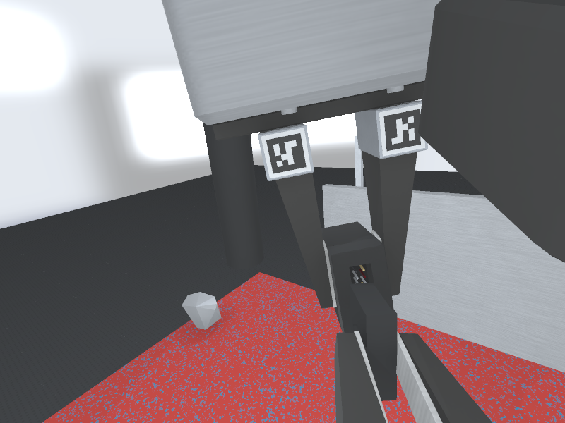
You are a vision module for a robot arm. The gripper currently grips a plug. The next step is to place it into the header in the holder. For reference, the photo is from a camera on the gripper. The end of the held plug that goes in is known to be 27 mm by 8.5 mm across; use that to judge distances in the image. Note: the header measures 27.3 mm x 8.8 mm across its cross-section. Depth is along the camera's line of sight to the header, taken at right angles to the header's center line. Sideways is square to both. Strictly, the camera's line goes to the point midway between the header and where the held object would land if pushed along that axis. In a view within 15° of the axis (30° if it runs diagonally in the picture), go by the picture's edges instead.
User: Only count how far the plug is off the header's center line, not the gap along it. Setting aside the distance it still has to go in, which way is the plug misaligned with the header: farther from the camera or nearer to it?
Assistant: Farther
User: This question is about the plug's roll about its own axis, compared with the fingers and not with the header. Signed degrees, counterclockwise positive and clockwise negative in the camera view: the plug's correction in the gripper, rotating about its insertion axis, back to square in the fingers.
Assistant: -4.0°
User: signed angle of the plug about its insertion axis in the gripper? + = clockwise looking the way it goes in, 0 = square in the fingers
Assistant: -4.0°
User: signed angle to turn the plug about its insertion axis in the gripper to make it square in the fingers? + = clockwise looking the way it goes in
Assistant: +4.0°
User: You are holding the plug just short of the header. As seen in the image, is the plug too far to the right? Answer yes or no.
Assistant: No
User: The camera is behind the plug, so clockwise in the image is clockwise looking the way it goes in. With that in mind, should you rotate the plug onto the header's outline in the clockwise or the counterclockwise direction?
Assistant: Rotate it in the counterclockwise direction.
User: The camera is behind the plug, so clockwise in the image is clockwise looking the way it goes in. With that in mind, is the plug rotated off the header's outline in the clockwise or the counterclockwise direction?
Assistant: It's rotated off in the clockwise direction.
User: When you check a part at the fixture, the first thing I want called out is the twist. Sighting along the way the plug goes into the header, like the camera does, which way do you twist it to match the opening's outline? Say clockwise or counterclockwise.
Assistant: counterclockwise
